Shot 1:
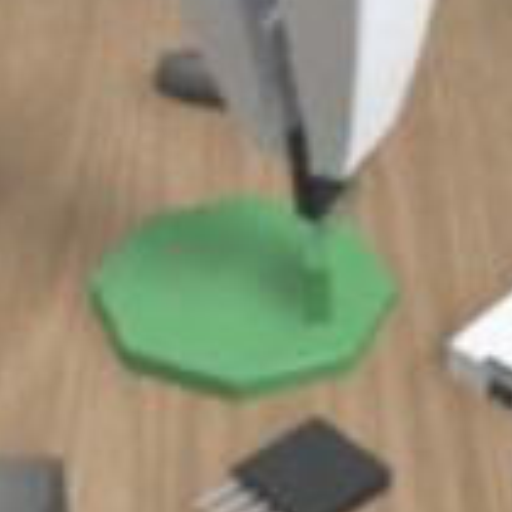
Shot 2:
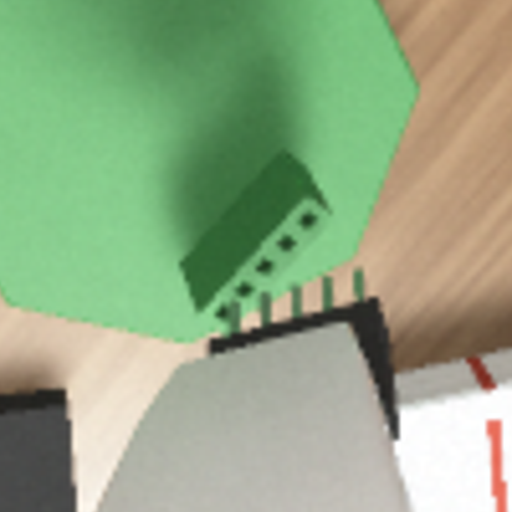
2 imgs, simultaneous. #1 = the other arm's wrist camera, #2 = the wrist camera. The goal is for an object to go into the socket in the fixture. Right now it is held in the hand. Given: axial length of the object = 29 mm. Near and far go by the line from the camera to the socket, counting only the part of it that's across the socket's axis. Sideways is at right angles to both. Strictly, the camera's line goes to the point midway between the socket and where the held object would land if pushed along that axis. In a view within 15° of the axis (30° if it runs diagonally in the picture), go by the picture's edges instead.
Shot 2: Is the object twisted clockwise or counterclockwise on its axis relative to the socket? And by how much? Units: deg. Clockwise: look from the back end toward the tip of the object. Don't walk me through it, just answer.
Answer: 31° clockwise
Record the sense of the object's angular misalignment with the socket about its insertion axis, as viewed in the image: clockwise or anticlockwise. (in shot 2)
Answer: clockwise
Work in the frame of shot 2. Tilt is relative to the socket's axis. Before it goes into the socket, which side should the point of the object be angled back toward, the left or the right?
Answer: It should be angled back toward the left.
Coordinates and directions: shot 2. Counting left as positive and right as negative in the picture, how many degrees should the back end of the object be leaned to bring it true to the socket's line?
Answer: -12°
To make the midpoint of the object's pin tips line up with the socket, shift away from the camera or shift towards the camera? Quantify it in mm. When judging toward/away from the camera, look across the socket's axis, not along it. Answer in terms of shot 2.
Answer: 3 mm towards
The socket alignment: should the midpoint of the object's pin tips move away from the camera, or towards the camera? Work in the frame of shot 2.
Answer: towards
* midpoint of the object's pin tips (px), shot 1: (337, 223)
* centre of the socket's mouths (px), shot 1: (320, 237)
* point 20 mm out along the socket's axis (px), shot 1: (321, 144)
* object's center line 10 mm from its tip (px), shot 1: (333, 184)
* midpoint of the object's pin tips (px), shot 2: (296, 288)
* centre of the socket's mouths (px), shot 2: (265, 267)
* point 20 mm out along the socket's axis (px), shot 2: (304, 354)
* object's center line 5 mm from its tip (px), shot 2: (297, 312)
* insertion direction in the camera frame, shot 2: [-0.20, -0.45, 0.87]
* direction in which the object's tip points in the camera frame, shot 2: [-0.01, -0.52, 0.85]
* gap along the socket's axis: 3 mm
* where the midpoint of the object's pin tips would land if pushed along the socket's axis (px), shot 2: (291, 277)
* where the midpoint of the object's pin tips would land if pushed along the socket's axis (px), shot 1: (337, 235)
